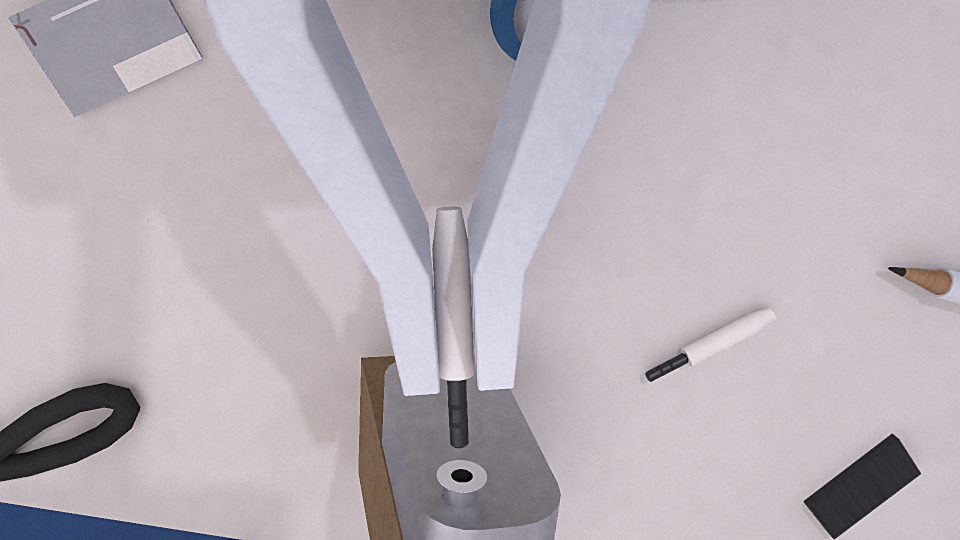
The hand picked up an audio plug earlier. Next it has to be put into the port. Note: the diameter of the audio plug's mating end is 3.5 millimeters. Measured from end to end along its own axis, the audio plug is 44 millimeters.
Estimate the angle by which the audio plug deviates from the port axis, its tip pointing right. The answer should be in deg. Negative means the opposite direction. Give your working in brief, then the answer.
Tip at (459, 445)
30 mm back along its center line: (452, 288)
If it were straight, that would be at (472, 300)
The difference has a component of 20.7 px left
At about 5.76 px/mm, that's 20.7 / 5.76 = 3.6 mm
Its rear end leans asin(3.6 / 30) = 7° that way, so its tip points right
=> 7
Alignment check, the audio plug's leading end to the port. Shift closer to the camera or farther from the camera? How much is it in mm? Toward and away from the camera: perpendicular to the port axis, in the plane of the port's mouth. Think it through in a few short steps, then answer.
Tip at (459, 445), port at (461, 475)
Gap along the axis ≈ 5.4 mm
Pushed straight in, it lands at (457, 469)
Its miss has a component of 6.1 px farther from the camera
Scale that way ≈ 3.36 px/mm
Offset = 6.1 / 3.36 = 1.8 mm
=> closer, 1.8 mm
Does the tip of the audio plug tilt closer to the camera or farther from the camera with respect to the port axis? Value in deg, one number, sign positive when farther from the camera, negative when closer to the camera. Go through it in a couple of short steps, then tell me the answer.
If it were straight, the audio plug would be seen about 54° from end-on
It's seen about 65° from end-on
Its rear end leans 65 - 54 = 11° farther from the camera, so its tip points closer to the camera
=> -11
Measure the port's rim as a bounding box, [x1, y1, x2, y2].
[451, 469, 472, 482]
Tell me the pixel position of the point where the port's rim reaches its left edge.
(451, 474)
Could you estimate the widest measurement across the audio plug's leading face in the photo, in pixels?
13 px
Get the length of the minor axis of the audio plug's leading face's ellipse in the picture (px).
6 px
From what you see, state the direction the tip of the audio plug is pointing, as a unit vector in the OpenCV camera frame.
[0.04, 0.97, 0.23]
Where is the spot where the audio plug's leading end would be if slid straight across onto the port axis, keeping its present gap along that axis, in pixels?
(464, 451)
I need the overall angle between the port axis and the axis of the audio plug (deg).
12 deg
